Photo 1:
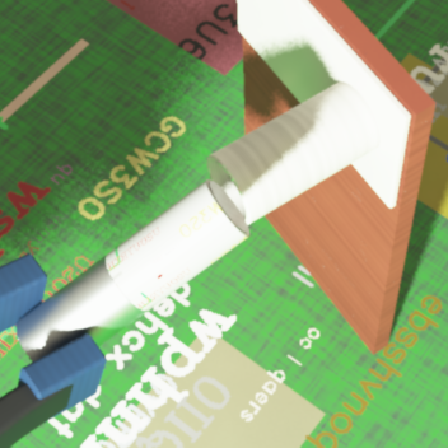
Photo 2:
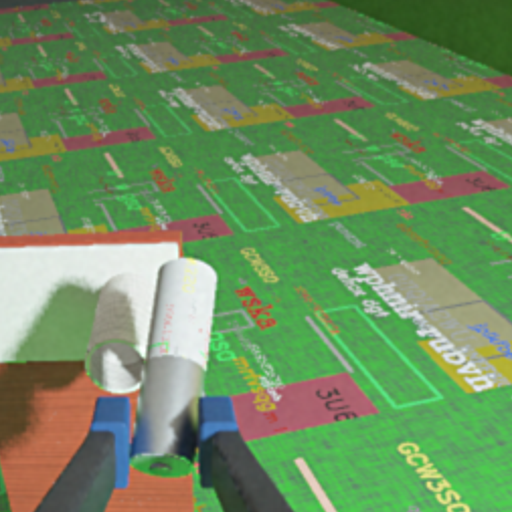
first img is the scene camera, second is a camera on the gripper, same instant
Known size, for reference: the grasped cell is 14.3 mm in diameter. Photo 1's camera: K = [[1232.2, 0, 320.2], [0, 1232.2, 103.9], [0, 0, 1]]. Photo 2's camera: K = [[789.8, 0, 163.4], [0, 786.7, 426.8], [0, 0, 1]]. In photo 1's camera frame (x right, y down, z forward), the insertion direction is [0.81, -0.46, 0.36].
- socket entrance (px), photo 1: (227, 190)
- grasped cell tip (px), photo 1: (229, 206)
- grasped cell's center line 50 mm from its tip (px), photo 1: (37, 349)
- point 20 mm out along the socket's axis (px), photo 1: (154, 232)
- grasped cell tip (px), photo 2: (186, 275)
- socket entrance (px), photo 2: (117, 366)
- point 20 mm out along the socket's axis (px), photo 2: (110, 409)
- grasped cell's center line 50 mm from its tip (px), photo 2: (161, 466)
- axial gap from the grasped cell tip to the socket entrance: 12 mm
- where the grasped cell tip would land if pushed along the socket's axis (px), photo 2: (188, 252)
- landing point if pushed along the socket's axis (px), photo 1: (279, 177)
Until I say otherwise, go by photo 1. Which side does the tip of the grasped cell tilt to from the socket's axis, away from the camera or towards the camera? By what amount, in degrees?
towards, 27 deg
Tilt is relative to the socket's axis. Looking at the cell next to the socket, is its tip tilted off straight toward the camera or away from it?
Its tip is tilted off toward the camera.
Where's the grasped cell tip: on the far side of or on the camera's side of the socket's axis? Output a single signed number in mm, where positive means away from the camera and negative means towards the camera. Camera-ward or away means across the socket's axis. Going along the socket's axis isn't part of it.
-40
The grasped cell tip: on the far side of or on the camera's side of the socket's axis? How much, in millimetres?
camera's side, 40 mm
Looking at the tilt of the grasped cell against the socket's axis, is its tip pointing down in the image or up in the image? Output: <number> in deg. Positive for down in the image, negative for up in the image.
-6
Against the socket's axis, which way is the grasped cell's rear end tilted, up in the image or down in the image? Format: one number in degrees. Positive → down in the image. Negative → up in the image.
6
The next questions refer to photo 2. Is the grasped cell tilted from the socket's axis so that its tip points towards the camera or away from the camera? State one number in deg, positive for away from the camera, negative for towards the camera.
-27
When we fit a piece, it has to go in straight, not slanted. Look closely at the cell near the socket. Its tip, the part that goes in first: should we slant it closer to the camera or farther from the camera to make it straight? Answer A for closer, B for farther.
B
